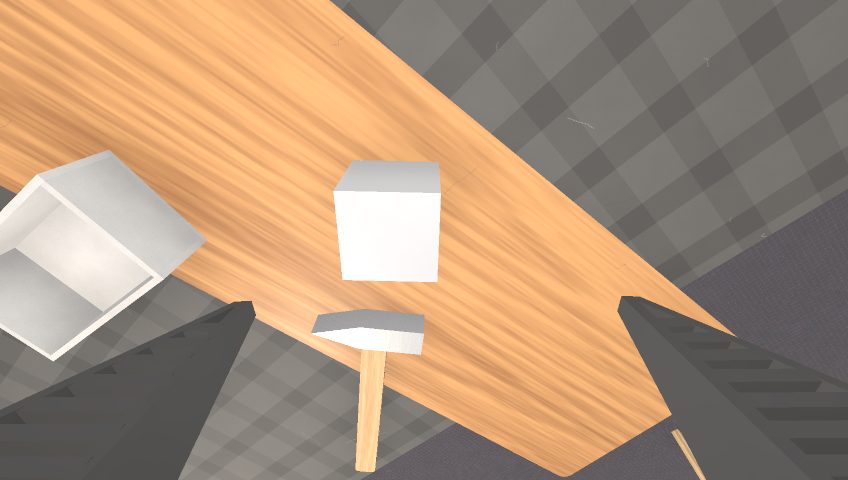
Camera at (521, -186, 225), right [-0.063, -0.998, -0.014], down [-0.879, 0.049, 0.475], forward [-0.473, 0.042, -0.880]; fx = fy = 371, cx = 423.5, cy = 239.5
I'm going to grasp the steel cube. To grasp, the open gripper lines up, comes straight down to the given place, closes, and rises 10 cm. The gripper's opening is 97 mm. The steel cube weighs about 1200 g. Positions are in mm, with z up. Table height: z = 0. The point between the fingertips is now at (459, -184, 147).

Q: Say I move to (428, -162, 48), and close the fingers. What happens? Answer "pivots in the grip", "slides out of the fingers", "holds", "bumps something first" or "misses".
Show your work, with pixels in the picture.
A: Open fingertips: (304, 238) and (483, 235)
Their height above the table: 48 mm
Way in: clear.
The fingers overlap it by 5 mm from their tips.
Width at the pads: 52 mm
Once gripped, the pads press on it head-on.
Weight: about 1200 g
Center of mass: (393, 218), 2 mm horizontally from the middle of where it's gripped
The pads can hold that.
Answer: holds
